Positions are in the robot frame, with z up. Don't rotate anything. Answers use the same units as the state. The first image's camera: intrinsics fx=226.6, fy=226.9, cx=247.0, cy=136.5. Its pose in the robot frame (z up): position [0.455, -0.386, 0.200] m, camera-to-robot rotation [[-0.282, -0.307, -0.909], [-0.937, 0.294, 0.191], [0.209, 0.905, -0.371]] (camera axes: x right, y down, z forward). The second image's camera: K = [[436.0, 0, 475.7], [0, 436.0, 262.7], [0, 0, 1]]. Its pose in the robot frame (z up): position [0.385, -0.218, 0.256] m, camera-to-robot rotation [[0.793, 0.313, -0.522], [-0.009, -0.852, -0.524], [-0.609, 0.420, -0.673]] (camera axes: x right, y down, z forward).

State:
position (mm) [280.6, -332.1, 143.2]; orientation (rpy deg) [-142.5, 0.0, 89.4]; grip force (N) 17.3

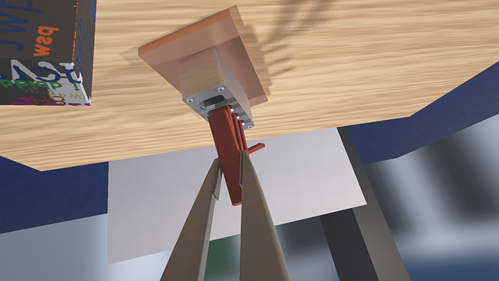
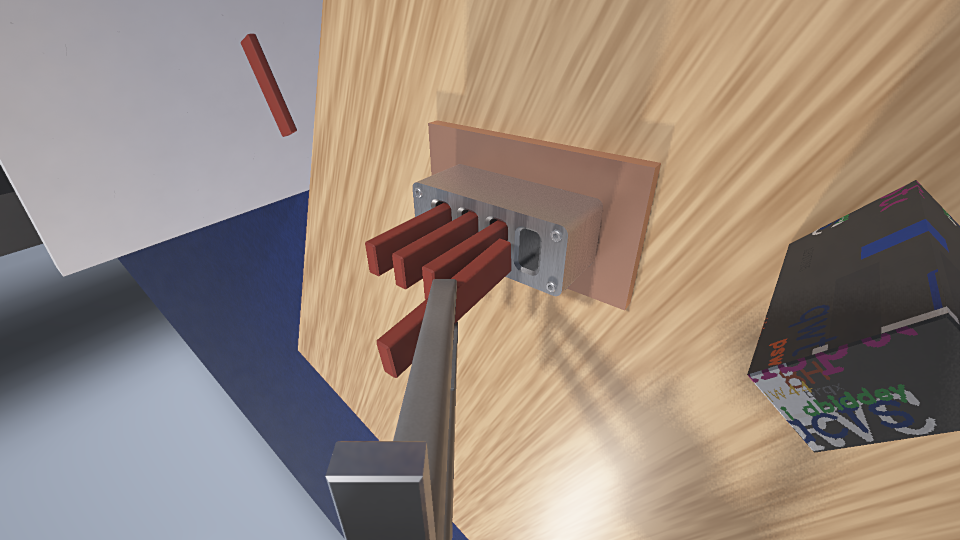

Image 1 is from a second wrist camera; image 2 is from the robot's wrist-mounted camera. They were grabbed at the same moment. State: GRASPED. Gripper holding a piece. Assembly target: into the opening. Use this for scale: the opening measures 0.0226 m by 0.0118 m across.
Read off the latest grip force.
17.3 N
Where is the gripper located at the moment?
[280.6, -332.1, 143.2]
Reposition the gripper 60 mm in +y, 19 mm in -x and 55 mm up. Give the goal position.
[261.6, -272.1, 198.2]
